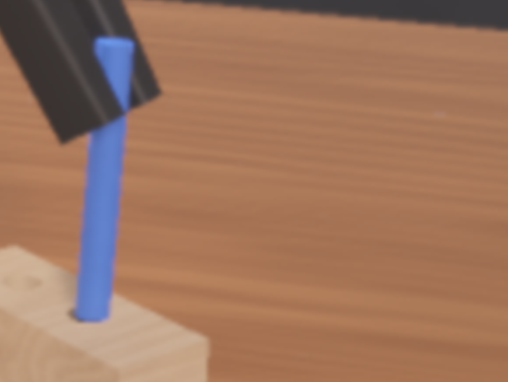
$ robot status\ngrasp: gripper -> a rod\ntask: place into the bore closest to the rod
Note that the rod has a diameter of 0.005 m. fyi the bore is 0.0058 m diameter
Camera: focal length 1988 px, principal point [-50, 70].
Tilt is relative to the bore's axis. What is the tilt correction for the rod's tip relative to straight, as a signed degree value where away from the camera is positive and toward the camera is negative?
+3°

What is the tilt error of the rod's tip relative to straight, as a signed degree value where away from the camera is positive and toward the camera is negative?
-3°

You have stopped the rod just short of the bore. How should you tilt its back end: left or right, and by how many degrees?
Left, 2°

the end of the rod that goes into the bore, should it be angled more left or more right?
right

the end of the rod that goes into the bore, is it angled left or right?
left
